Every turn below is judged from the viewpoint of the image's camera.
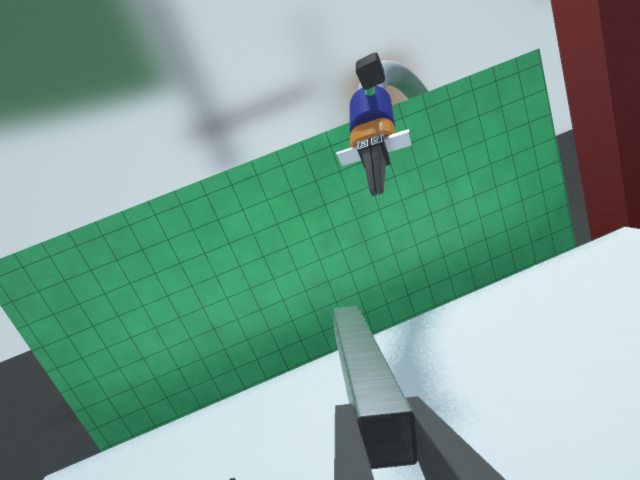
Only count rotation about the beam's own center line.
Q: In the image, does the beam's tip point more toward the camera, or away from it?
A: away
